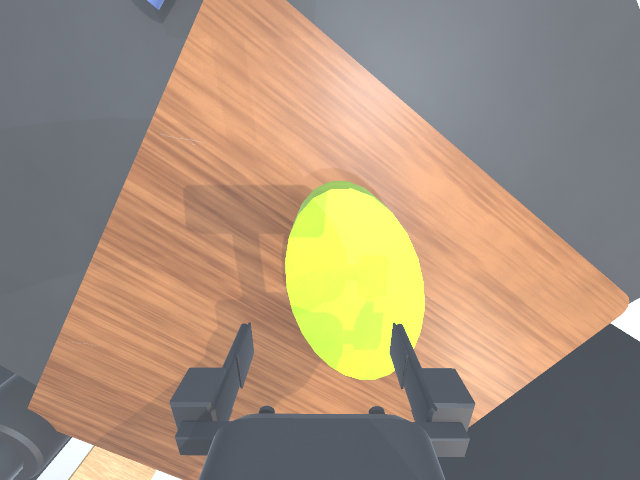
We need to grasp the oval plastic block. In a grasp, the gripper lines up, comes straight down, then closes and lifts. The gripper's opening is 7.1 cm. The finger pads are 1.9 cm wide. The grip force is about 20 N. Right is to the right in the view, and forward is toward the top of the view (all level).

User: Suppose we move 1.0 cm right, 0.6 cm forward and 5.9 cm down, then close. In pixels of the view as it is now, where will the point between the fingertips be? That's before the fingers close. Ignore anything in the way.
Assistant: [335, 273]

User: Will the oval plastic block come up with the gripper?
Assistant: No.
